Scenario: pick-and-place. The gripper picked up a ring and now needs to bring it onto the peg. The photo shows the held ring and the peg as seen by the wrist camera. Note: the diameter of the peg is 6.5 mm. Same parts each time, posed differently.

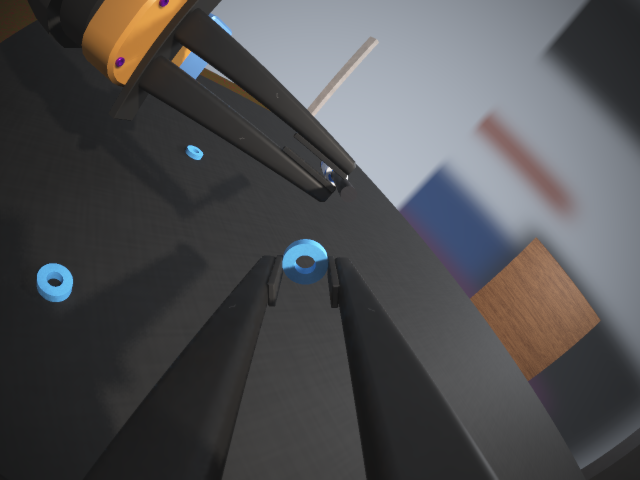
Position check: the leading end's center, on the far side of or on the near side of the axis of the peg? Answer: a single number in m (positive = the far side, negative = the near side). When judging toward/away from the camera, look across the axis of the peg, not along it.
+0.024
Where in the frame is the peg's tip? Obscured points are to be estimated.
(348, 194)
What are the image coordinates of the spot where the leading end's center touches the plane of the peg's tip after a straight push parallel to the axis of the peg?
(305, 258)
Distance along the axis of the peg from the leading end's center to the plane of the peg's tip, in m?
Can't tell exactly when looking along the axis: roughly 0.000 to 0.007 m. A look from the side would settle it.

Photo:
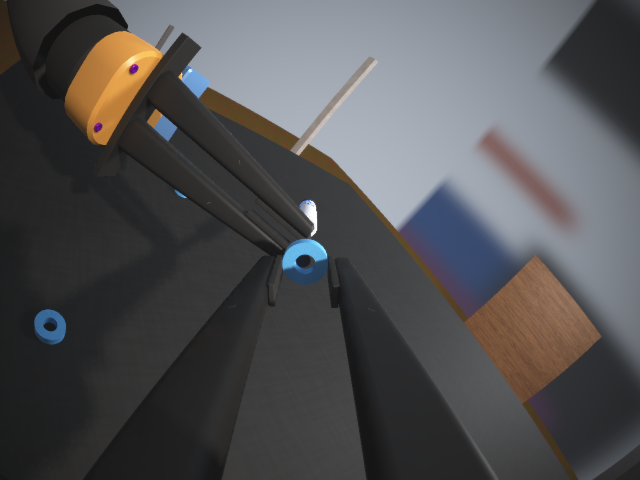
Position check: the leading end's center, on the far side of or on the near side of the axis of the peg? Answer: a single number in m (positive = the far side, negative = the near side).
-0.001
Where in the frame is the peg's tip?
(302, 260)
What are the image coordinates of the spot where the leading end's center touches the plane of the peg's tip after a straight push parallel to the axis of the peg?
(305, 258)
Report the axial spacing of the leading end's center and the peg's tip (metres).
0.002

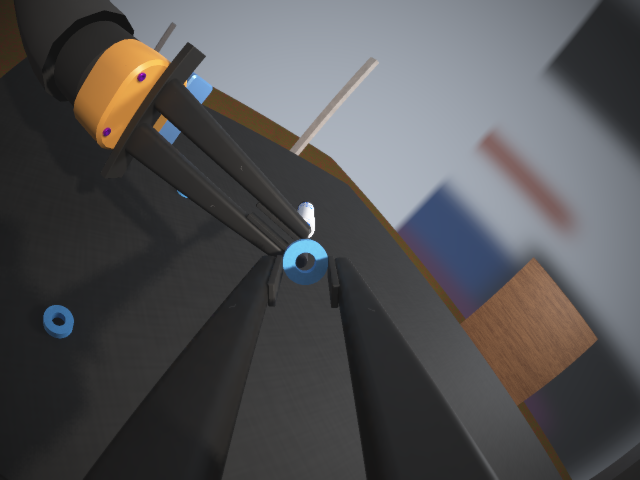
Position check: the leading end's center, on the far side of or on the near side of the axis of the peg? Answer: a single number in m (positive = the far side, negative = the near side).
-0.004
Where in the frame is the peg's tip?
(300, 261)
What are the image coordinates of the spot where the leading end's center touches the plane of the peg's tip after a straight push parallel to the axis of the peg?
(305, 252)
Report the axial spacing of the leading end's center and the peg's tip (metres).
0.010

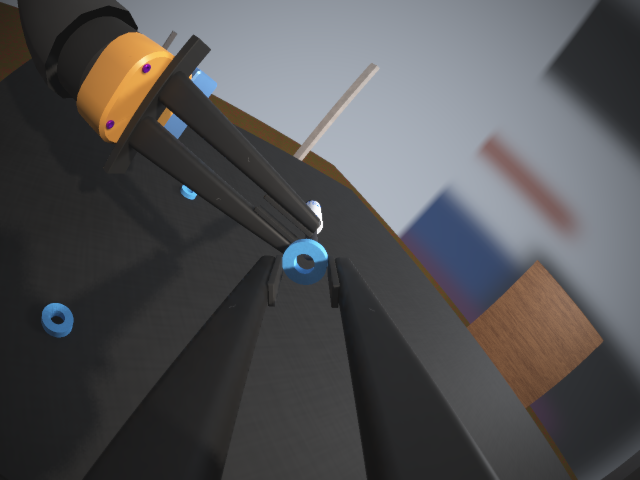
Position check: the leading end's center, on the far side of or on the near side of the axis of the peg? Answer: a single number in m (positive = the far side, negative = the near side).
+0.001
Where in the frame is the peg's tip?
(310, 253)
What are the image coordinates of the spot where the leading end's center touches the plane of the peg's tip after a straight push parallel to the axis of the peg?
(306, 255)
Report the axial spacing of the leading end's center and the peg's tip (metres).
0.006

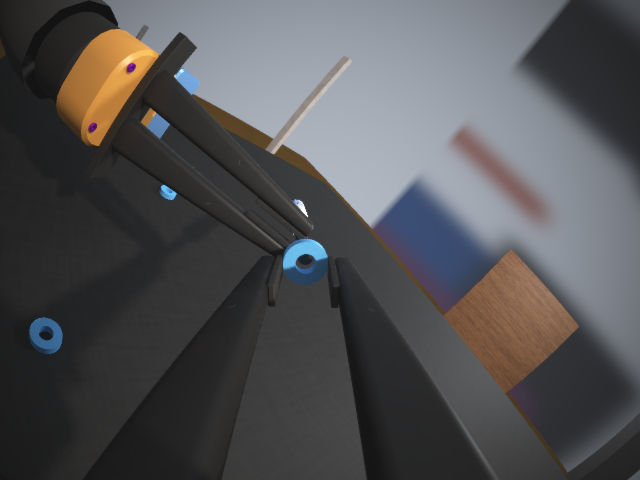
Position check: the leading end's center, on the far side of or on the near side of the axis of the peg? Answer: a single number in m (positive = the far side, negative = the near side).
-0.001
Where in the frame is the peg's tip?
(305, 258)
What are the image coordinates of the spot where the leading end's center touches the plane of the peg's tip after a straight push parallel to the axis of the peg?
(303, 255)
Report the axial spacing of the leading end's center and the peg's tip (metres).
0.005

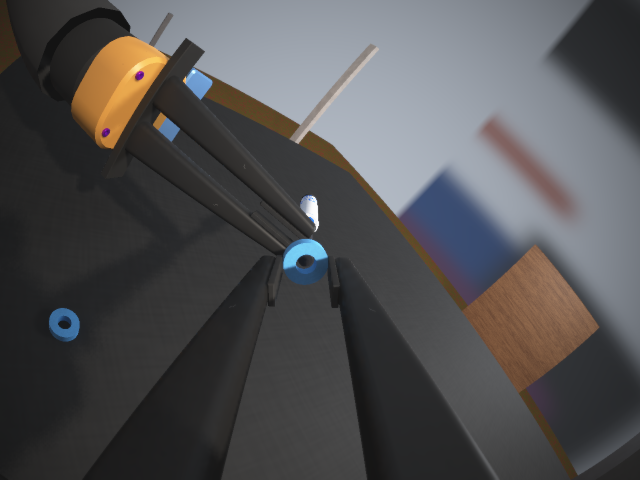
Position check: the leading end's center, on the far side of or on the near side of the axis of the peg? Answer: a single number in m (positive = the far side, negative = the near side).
-0.004
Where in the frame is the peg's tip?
(305, 260)
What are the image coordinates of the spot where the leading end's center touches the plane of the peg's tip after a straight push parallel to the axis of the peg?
(304, 250)
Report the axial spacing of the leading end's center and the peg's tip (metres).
0.010

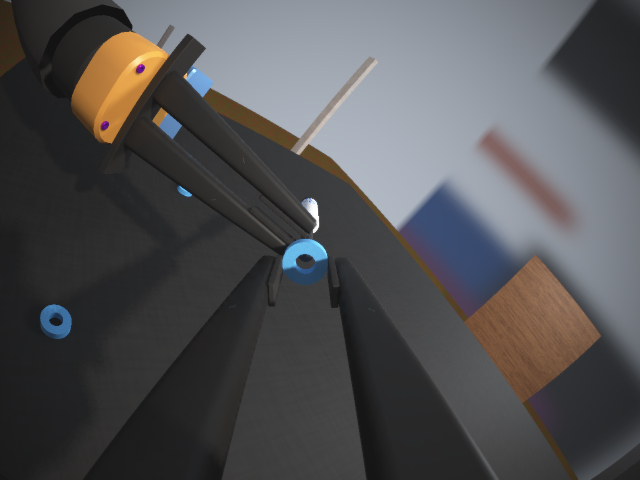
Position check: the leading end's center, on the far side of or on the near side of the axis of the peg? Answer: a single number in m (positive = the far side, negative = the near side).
0.000
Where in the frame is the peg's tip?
(305, 254)
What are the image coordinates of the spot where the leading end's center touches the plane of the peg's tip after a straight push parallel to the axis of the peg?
(305, 254)
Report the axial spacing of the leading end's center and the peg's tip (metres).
0.006

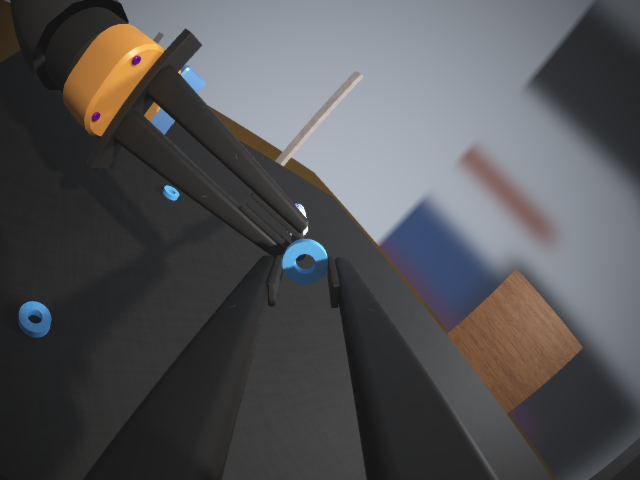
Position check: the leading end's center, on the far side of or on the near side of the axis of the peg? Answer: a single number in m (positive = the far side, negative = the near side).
+0.002
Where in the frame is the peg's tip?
(298, 253)
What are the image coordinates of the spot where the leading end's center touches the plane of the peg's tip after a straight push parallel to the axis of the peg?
(305, 257)
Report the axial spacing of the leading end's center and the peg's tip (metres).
0.003
